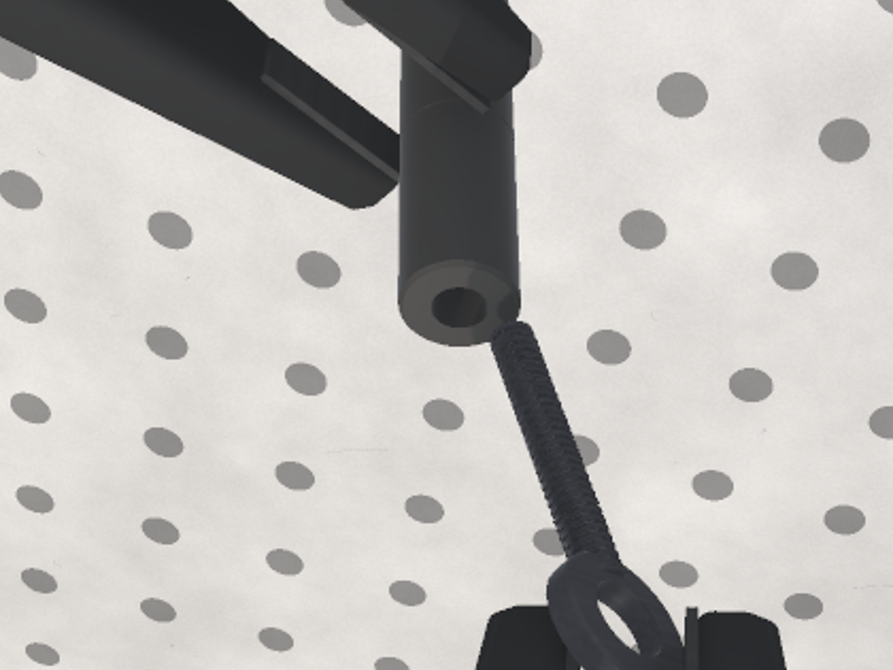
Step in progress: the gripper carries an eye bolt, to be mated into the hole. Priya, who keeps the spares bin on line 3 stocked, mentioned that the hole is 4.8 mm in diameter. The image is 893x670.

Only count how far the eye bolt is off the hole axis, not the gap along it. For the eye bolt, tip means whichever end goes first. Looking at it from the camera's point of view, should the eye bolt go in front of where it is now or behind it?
front
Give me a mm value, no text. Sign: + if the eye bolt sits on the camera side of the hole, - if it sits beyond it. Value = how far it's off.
-1.9
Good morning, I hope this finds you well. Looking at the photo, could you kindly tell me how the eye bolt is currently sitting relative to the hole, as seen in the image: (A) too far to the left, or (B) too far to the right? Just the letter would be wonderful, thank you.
B
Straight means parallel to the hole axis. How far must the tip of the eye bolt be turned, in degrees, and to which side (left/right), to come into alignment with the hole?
14 degrees, right
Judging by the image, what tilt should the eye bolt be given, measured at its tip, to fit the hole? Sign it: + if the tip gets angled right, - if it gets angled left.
14°
